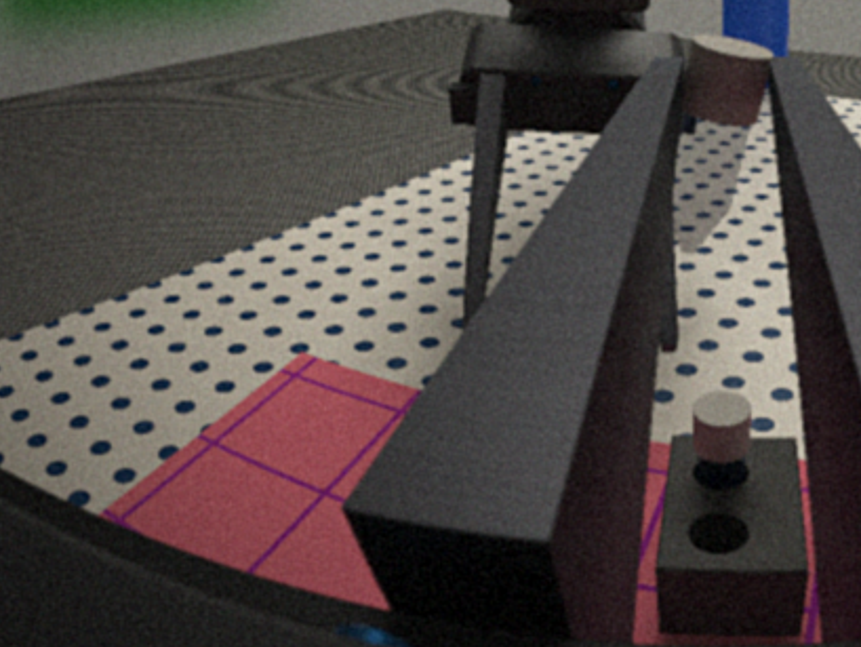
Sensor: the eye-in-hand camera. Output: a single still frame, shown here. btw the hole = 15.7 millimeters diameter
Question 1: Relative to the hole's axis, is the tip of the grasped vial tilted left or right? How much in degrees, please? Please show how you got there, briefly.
Tip at (687, 250)
30 mm back along its center line: (718, 113)
If it were straight, that would be at (687, 110)
The difference has a component of 30.4 px right
At about 5.21 px/mm, that's 30.4 / 5.21 = 5.8 mm
Its back end leans asin(5.8 / 30) = 11° that way, so its tip points left
=> left, 11 degrees

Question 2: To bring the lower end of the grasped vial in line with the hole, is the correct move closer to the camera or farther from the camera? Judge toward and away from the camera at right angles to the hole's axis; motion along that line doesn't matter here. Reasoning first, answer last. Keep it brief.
Tip at (687, 250), hole at (718, 533)
Gap along the axis ≈ 86.3 mm
Pushed straight in, it lands at (689, 536)
Its miss has a component of 3.8 px closer to the camera
Scale that way ≈ 2.69 px/mm
Offset = 3.8 / 2.69 = 1.4 mm
=> farther

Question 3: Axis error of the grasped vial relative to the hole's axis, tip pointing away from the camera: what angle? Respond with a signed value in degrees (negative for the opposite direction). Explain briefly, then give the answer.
If it were straight, the grasped vial would be seen about 63° from end-on
It's seen about 64° from end-on
Its back end leans 64 - 63 = 1° farther from the camera, so its tip points closer to the camera
=> -1

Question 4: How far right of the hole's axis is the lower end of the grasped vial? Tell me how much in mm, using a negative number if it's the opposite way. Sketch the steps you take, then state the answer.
Tip at (687, 250), hole at (718, 533)
Gap along the axis ≈ 86.3 mm
Pushed straight in, it lands at (689, 536)
Its miss has a component of 29.2 px left
Scale that way ≈ 3.97 px/mm
Offset = 29.2 / 3.97 = 7.4 mm
=> -7.4
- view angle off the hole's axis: 42 degrees
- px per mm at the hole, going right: 4.0
